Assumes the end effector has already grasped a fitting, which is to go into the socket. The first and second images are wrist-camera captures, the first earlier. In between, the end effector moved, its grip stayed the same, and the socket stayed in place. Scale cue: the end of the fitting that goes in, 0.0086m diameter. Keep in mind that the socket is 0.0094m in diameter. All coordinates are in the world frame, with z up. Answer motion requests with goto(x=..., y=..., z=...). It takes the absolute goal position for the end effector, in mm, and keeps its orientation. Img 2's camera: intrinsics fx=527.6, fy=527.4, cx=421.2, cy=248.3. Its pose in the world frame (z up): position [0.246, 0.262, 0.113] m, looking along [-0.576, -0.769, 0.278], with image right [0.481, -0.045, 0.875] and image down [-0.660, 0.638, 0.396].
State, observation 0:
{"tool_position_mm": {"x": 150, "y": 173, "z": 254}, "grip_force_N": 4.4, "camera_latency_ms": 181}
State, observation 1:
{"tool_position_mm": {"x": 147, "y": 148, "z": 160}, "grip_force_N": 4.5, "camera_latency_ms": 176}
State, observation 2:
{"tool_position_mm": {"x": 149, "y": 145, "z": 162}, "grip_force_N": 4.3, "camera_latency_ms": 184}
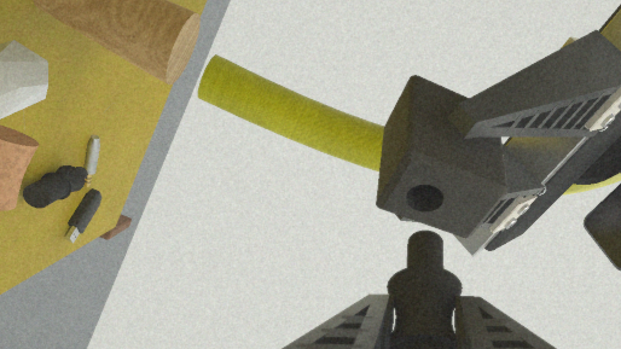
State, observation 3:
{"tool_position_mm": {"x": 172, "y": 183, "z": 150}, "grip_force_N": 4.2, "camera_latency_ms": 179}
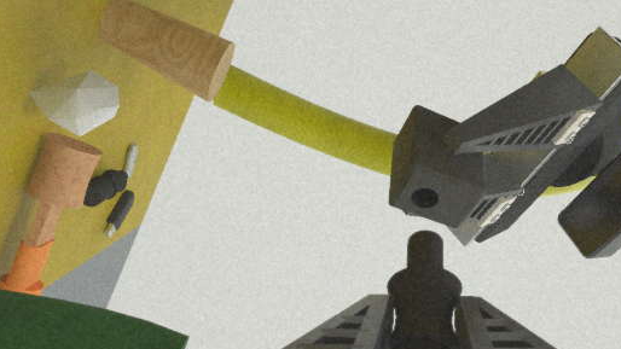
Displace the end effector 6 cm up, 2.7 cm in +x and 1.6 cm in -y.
goto(x=199, y=167, z=210)

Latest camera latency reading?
179 ms
